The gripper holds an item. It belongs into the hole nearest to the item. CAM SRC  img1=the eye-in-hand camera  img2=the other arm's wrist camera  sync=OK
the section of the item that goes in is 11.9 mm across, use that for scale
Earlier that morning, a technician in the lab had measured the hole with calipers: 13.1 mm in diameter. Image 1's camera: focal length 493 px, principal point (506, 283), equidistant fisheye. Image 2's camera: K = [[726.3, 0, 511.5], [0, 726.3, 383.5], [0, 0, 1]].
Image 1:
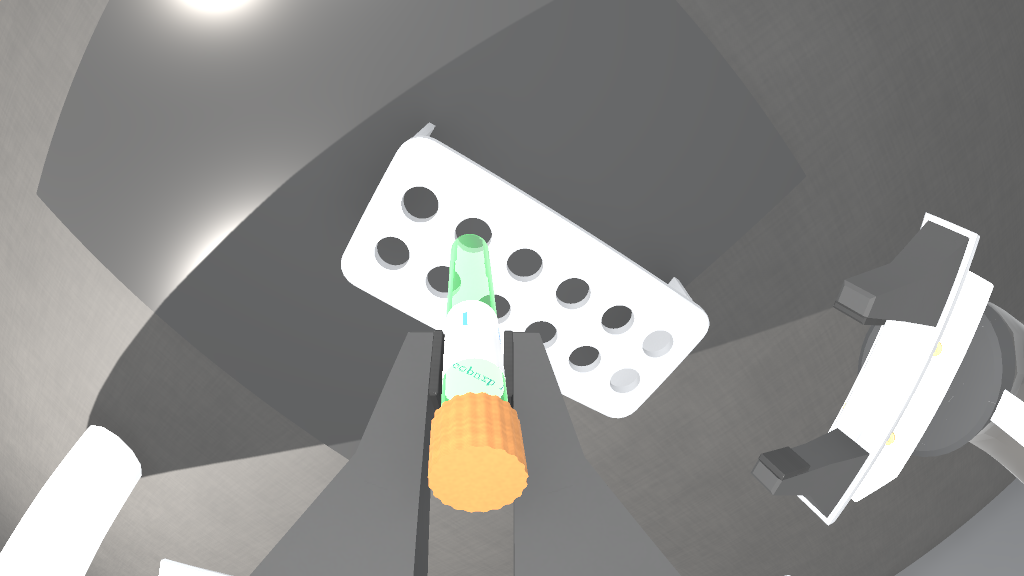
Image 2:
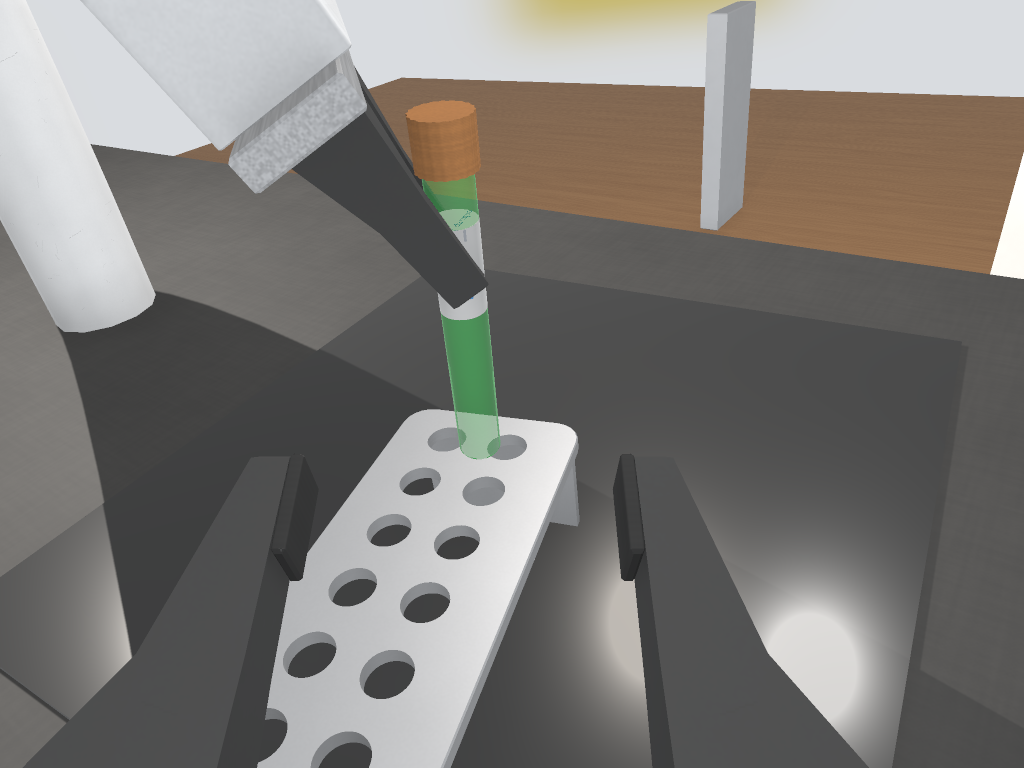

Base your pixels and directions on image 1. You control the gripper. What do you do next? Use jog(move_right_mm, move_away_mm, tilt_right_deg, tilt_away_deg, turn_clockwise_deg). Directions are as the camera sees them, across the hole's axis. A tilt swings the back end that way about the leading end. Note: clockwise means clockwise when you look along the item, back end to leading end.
jog(0.3, 1.2, -4, 3, 0)
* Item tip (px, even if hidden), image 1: (469, 250)
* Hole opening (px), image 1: (473, 235)
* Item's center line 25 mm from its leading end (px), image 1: (470, 283)
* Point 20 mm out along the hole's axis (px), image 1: (469, 258)
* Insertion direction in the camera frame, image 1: [0.00, -0.44, 0.90]
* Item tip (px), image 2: (480, 446)
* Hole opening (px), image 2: (483, 490)
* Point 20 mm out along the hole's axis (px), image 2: (474, 439)
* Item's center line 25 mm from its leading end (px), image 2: (472, 378)
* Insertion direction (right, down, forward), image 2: [0.11, 0.83, 0.55]
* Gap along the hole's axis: 0.0169 m
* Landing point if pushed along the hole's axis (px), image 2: (487, 489)
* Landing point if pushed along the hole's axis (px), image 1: (473, 232)
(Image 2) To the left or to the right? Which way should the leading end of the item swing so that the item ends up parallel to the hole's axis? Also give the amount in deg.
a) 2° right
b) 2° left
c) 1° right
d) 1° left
a
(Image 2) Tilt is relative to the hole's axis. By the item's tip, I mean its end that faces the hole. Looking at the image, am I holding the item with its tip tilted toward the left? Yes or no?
Yes
